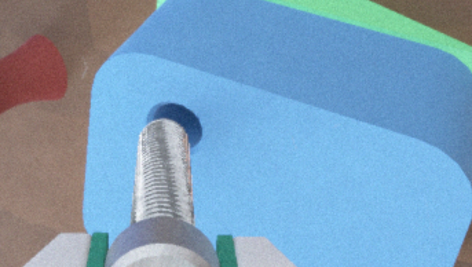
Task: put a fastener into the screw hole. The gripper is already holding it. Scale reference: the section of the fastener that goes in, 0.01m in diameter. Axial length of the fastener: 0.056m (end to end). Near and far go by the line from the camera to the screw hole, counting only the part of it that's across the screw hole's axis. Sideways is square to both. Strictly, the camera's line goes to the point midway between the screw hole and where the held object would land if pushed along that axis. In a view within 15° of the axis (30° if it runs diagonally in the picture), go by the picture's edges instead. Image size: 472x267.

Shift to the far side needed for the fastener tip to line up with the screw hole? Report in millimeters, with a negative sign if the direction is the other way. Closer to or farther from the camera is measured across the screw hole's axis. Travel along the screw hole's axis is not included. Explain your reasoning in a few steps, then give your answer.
Tip at [163, 141], screw hole at [175, 129]
Gap along the axis ≈ 3.1 mm
Pushed straight in, it lands at [169, 133]
Its miss has a component of 6.8 px to the far side
Scale that way ≈ 3.85 px/mm
Offset = 6.8 / 3.85 = 1.8 mm
Answer: -1.8

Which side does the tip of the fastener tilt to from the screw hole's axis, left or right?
Left

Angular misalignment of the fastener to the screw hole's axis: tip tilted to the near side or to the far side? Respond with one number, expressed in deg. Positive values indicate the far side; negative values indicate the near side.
24
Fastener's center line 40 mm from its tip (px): [162, 242]
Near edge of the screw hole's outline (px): [187, 112]
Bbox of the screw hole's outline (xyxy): [151, 105, 200, 152]
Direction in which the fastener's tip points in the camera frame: [0.02, -0.18, 0.98]
